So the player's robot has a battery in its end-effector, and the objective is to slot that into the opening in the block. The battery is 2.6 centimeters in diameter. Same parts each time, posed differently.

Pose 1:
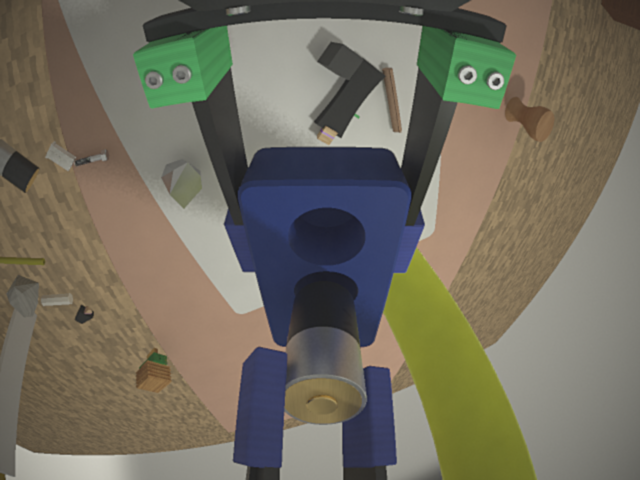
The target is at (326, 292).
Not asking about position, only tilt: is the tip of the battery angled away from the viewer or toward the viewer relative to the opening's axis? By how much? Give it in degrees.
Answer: away, 20°
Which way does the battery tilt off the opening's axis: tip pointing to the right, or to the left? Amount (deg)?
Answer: 0°

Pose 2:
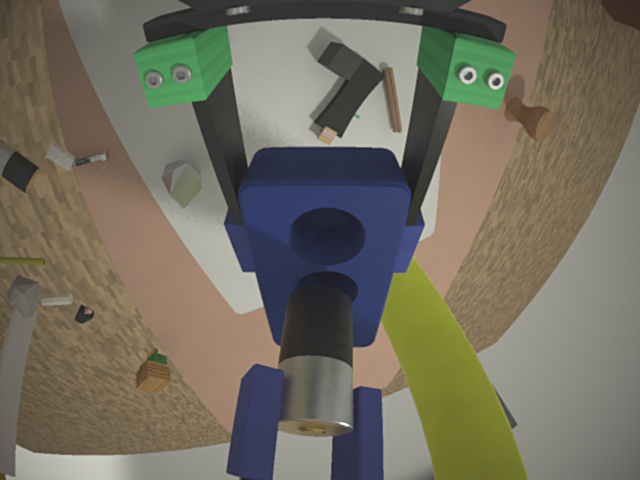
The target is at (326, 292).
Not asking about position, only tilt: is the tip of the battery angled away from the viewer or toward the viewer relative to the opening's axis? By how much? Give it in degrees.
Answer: away, 1°
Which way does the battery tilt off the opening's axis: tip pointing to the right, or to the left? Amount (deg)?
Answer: right, 2°

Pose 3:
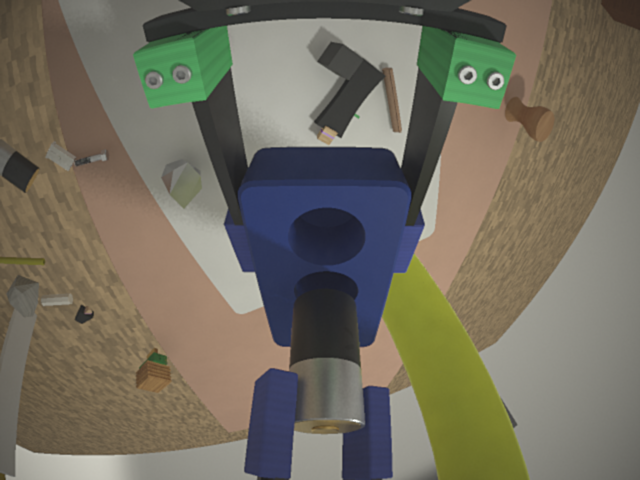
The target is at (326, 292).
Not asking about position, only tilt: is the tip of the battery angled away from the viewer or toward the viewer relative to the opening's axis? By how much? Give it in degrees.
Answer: 0°
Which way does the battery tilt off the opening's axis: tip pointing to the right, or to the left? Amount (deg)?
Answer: 0°

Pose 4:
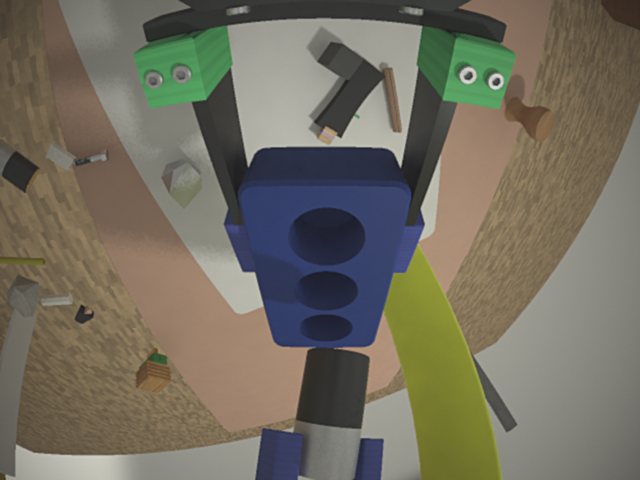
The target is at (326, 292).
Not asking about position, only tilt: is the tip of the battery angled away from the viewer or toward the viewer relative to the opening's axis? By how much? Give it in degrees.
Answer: toward, 14°
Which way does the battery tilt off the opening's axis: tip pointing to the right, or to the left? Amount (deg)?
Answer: right, 9°

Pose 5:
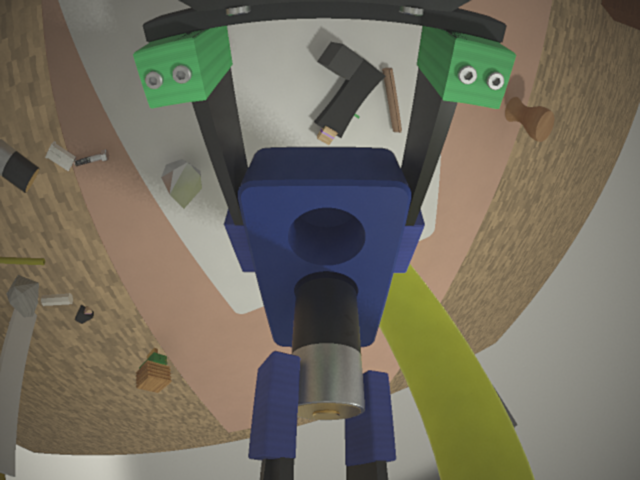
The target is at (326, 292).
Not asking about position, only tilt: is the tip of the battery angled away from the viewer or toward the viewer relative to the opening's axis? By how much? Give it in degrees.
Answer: 0°
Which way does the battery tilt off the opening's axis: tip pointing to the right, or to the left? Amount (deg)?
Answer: 0°

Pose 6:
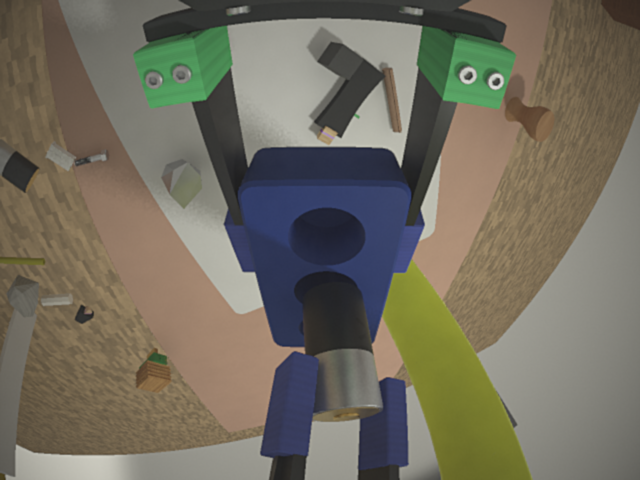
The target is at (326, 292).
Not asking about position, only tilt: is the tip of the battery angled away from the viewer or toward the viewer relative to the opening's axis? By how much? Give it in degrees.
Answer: toward, 3°
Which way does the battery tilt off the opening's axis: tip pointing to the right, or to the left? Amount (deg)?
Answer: left, 5°

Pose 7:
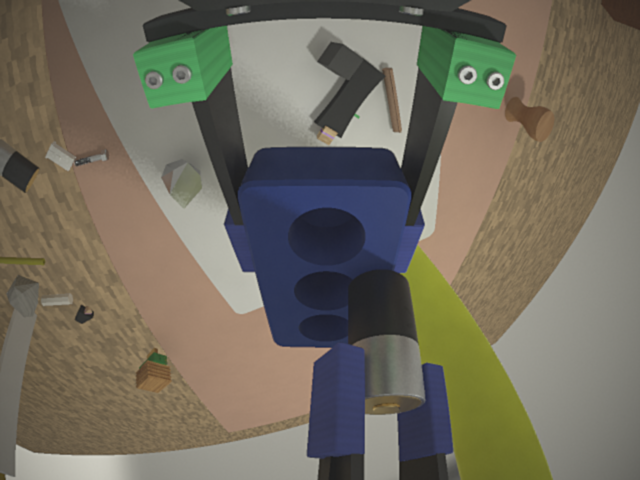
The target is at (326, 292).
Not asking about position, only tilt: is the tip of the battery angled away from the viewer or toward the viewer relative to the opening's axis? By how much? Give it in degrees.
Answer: 0°
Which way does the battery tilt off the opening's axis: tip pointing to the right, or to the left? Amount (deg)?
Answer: right, 3°

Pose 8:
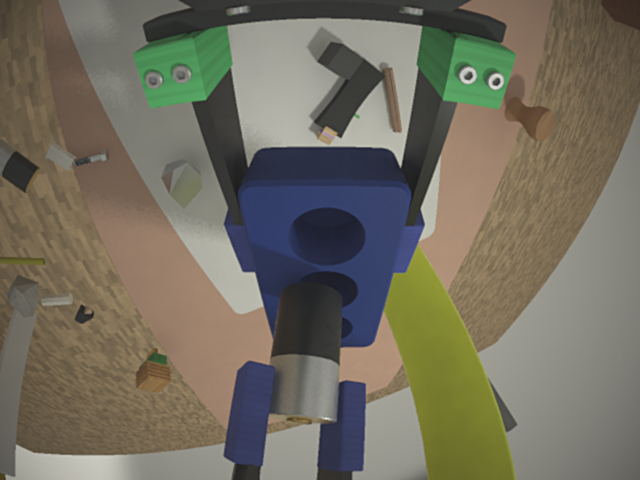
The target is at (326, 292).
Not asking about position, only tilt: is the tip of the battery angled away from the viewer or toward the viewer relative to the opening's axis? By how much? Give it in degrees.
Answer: toward, 7°
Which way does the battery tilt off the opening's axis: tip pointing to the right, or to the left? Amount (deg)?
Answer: right, 3°
